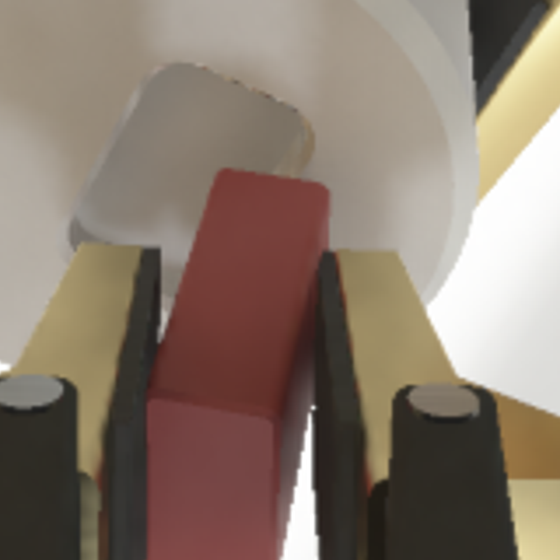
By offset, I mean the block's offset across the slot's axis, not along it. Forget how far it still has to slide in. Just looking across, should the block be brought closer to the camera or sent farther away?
closer

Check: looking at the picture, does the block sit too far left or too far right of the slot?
Too far right

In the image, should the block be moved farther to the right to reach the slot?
No

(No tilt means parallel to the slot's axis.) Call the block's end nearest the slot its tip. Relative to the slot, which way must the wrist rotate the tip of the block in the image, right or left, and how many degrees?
Left, 6 degrees

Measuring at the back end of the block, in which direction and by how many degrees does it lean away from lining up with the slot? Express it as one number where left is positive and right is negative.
+6°

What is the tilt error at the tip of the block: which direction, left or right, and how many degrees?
Right, 6°

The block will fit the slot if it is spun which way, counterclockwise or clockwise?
clockwise
